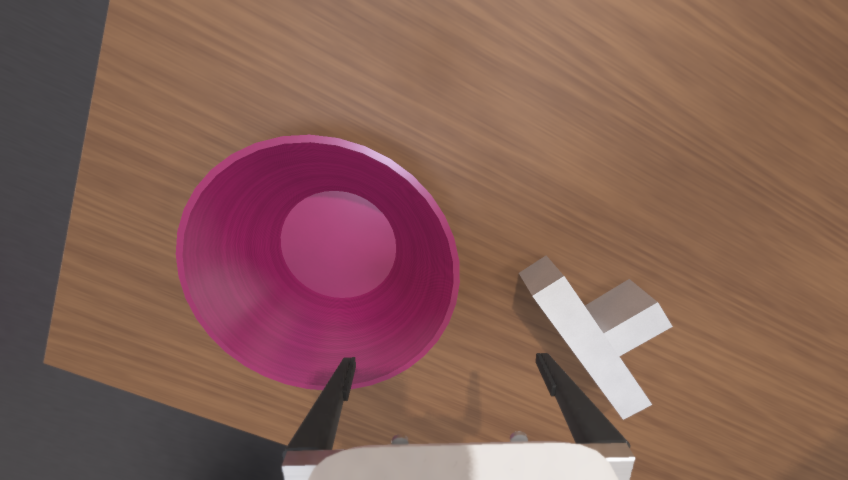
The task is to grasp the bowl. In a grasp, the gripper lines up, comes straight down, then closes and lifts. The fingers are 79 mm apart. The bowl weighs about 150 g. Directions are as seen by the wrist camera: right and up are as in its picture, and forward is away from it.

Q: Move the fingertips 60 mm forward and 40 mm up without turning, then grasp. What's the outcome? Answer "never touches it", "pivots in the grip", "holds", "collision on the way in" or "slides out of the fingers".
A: pivots in the grip

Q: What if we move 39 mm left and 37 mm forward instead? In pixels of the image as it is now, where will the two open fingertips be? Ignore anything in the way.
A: (296, 338) and (442, 335)

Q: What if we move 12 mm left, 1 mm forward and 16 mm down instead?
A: (328, 397) and (507, 393)
